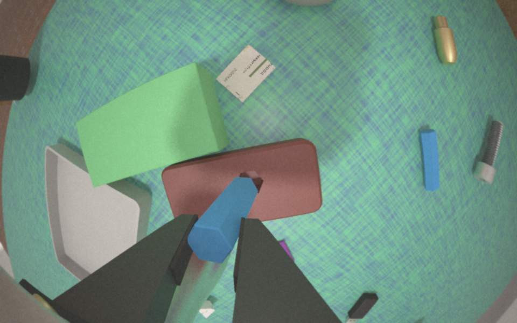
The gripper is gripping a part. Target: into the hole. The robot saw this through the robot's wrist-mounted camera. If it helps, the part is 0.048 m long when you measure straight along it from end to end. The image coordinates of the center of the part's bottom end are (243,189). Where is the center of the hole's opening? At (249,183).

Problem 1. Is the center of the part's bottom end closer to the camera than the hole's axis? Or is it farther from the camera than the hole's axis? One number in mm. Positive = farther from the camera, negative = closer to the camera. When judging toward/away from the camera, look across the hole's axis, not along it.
-2.3
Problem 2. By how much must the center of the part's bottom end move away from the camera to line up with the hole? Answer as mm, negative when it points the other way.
2.3
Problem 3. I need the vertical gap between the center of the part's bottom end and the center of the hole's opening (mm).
20.3
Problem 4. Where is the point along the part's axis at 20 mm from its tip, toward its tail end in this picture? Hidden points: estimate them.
(232,206)
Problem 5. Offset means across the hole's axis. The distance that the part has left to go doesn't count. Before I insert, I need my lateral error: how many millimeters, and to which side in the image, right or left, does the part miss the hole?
2.3 mm, left
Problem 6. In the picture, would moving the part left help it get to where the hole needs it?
No
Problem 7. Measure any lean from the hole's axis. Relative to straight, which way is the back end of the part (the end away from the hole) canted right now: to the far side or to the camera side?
Far side
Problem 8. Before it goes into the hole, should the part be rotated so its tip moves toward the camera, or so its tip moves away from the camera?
It should be rotated so its tip moves away from the camera.
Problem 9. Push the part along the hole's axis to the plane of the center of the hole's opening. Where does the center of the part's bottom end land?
(247,178)
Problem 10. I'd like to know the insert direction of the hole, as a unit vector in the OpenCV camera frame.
[0.06, -0.21, 0.98]
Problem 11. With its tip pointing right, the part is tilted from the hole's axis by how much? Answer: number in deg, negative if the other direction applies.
5
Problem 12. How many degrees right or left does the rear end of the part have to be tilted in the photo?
5° right.
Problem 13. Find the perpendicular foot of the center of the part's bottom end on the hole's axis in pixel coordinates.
(246,195)
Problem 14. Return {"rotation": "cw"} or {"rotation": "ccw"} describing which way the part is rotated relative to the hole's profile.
{"rotation": "cw"}
